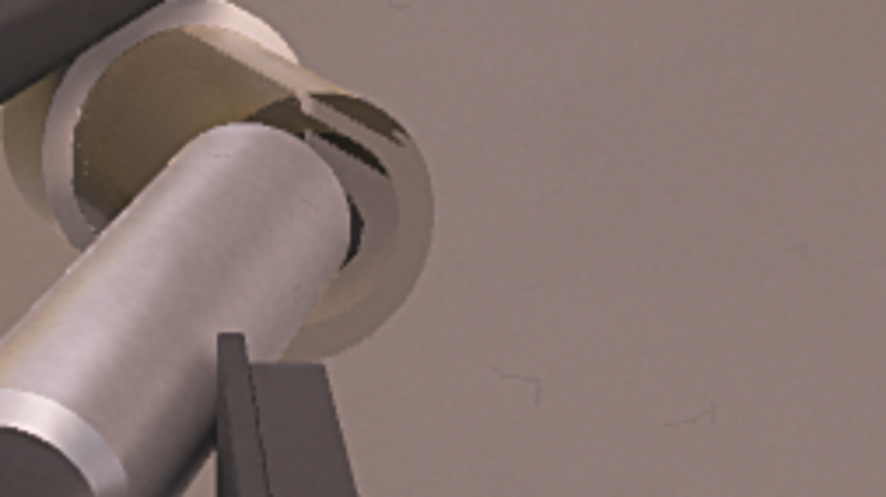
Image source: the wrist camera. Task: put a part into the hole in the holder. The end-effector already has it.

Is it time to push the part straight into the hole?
Not yet. Tilt the part's tail end 40° to the right and 4° toward the top of the picture, pivoting on its tip. Move the part 5 mm to the right and 2 mm toward the bottom of the picture. Then push it straight in.
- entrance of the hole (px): (309, 228)
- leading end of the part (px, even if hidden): (260, 210)
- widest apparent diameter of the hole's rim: 198 px
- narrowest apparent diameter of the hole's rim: 172 px
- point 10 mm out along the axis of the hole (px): (384, 278)
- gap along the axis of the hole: 3 mm
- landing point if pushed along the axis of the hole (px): (239, 196)
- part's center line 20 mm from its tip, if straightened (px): (419, 317)
